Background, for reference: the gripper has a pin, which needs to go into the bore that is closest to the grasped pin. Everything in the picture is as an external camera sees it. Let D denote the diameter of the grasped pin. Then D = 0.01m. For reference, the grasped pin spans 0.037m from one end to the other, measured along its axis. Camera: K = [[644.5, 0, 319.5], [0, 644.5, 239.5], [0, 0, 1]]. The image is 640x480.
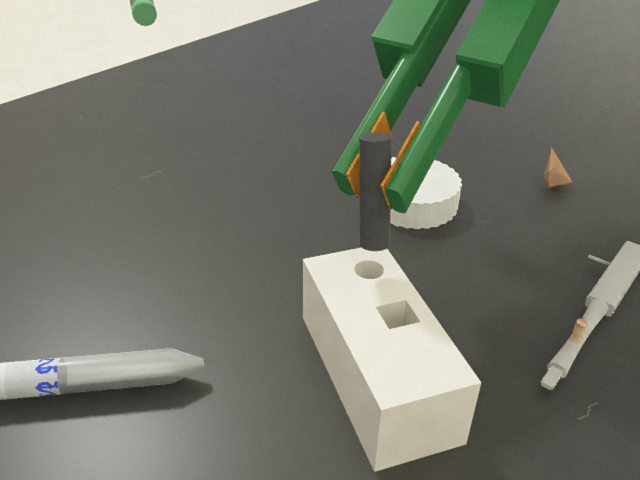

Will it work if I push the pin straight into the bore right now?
Not yet. Swing the pin's top 4° to the right and 11° toward the viewer, pivoting on its lower end. Shift the pin 1.3 mm to the left and 1.5 mm away from the viewer. Then slide it straight in.

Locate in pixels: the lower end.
(374, 244)

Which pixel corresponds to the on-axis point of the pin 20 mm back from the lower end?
(375, 188)

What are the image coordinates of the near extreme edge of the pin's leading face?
(374, 251)

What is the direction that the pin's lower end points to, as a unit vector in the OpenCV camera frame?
[0.03, 0.90, 0.43]

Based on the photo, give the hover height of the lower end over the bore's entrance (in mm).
11.9

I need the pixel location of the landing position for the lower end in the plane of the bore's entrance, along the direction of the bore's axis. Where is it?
(372, 272)
